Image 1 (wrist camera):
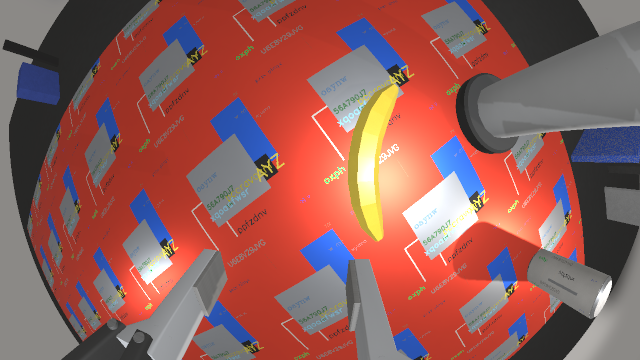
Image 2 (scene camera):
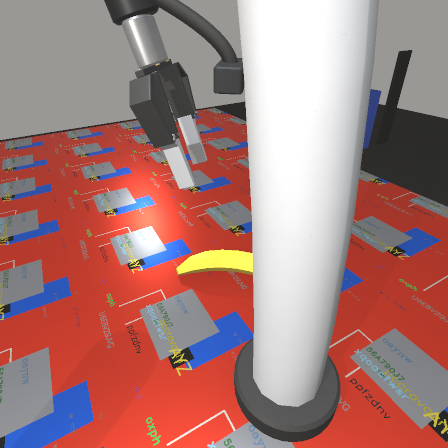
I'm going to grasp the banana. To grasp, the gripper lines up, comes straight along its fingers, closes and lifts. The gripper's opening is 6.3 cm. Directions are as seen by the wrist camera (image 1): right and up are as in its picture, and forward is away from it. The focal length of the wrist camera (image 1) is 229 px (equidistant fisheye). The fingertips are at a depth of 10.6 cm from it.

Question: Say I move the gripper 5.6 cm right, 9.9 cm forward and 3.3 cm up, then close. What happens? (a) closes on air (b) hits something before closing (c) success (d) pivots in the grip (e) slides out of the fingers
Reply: c

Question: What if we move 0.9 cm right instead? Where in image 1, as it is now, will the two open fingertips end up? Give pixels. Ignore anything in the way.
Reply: [239, 267] and [364, 273]

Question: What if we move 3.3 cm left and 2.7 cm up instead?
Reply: [168, 211] and [276, 220]

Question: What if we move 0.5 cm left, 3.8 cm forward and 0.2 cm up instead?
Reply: [239, 242] and [332, 247]

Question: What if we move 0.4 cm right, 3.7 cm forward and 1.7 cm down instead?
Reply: [253, 270] and [345, 275]
